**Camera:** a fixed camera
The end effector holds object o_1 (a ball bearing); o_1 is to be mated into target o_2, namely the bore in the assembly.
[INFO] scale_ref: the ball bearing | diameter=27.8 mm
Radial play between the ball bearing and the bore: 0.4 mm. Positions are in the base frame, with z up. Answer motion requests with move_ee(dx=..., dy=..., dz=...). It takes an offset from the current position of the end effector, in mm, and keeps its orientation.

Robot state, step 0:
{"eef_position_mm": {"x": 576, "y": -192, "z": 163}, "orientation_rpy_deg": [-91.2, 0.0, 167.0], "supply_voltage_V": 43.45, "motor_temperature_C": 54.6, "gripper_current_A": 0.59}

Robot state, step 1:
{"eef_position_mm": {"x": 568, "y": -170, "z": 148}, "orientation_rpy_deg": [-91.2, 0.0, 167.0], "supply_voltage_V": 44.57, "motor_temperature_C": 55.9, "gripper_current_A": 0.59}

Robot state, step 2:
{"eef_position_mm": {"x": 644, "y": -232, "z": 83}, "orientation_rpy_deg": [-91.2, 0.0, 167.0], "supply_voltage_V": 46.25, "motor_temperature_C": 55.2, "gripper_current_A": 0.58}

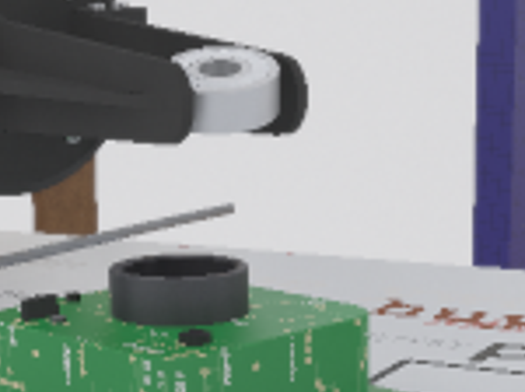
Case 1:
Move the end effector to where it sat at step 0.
move_ee(dx=-68, dy=40, dz=80)

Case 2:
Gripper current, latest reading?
0.58 A

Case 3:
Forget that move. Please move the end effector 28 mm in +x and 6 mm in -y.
move_ee(dx=28, dy=-6, dz=0)
